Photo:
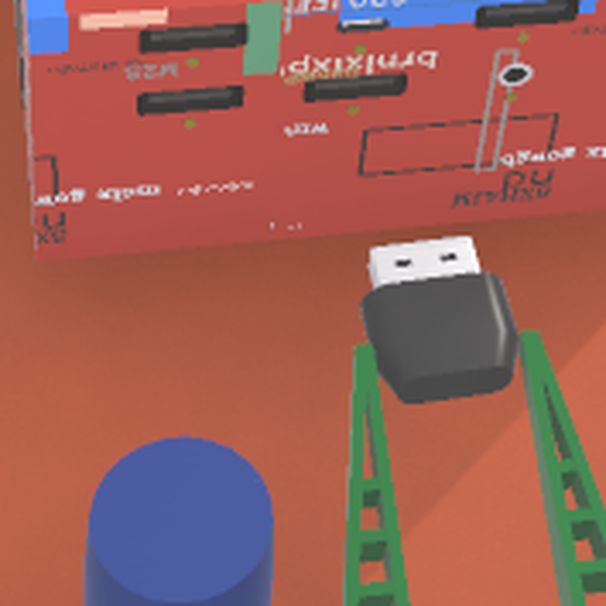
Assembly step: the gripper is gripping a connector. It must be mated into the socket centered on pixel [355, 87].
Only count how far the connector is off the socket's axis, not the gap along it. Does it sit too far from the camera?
Yes.
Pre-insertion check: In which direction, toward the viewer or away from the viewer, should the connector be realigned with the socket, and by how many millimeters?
Toward the viewer, 13 mm
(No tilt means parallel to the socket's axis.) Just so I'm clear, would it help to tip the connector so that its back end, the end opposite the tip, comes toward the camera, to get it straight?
No
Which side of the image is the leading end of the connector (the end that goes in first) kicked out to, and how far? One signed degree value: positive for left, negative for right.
3°
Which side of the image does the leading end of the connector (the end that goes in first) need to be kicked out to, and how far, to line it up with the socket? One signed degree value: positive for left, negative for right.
-3°
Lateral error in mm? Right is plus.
5 mm
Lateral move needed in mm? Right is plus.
-5 mm
